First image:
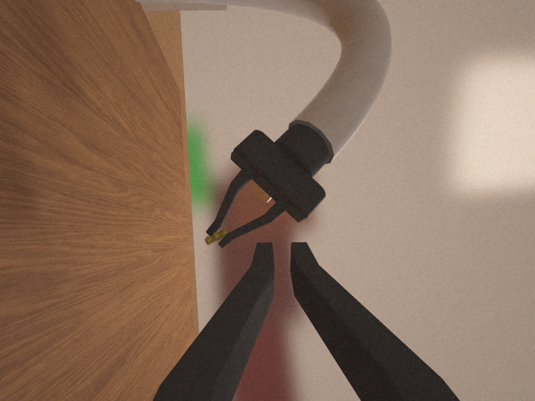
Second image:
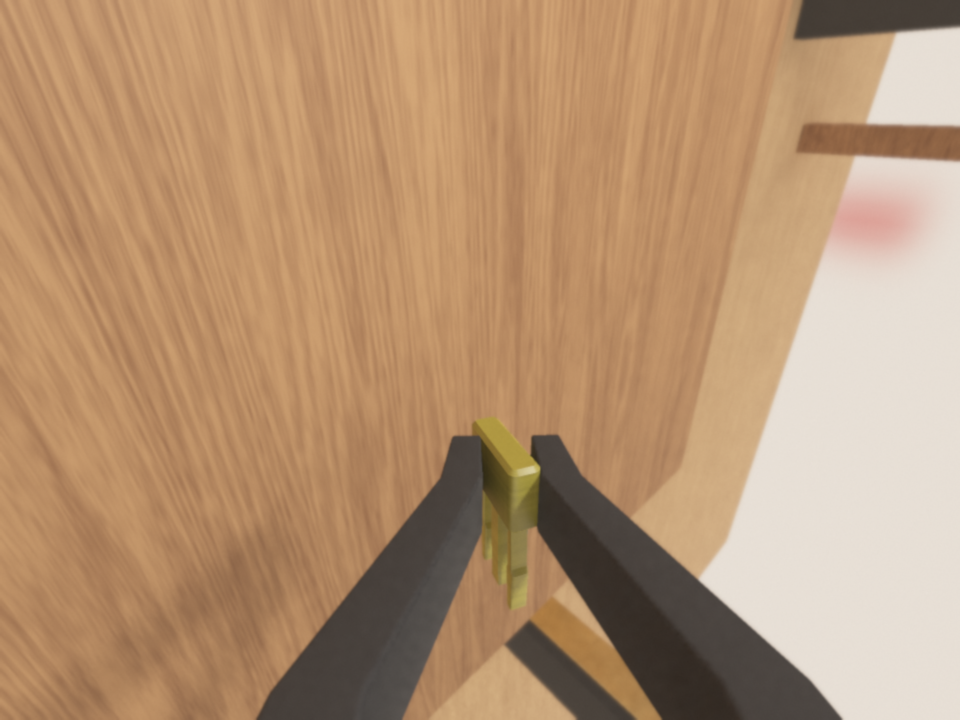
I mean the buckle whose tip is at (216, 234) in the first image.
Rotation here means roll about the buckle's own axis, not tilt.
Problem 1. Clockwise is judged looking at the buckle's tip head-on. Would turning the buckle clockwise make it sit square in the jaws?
No
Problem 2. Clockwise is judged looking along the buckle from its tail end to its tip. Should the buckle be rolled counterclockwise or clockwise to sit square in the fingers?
Clockwise
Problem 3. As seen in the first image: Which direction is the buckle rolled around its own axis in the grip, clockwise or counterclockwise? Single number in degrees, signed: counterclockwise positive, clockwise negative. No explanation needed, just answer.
-19
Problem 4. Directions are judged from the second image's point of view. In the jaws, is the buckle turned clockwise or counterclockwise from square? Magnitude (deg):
Counterclockwise, 19°
